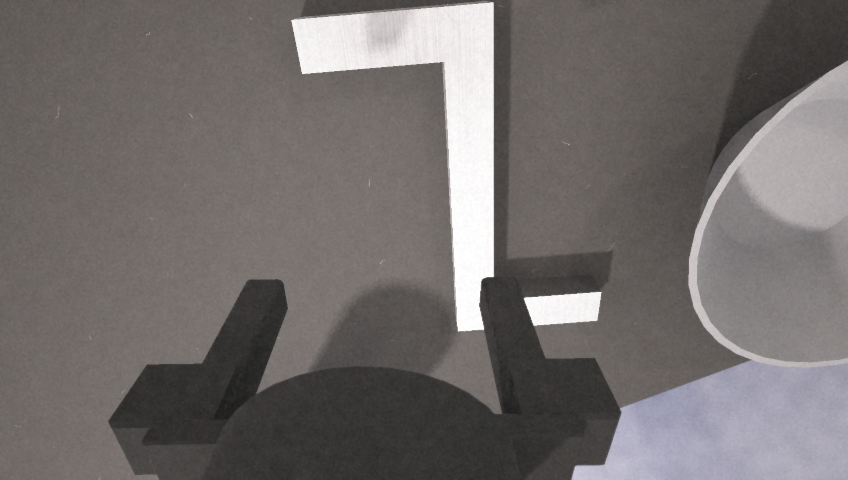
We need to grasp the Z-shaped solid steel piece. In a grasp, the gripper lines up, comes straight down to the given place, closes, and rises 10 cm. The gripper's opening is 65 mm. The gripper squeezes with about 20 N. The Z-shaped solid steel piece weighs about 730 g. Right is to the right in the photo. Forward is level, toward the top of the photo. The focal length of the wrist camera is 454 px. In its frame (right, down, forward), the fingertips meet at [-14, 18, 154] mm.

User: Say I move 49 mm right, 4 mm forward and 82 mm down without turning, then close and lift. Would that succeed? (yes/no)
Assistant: yes

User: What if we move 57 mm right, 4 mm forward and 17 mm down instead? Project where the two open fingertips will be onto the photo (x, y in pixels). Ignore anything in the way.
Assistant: [452, 253] and [627, 252]

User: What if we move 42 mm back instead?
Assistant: [303, 381] and [472, 378]
